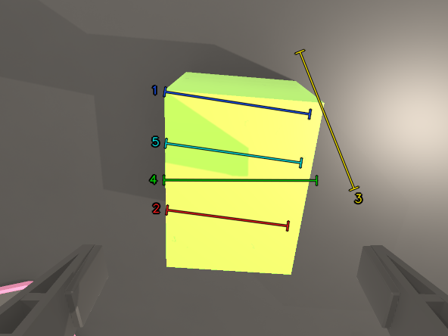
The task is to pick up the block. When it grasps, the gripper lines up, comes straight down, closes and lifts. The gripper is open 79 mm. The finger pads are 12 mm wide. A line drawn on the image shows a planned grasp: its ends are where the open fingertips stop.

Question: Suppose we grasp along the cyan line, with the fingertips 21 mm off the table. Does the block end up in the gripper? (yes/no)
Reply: yes
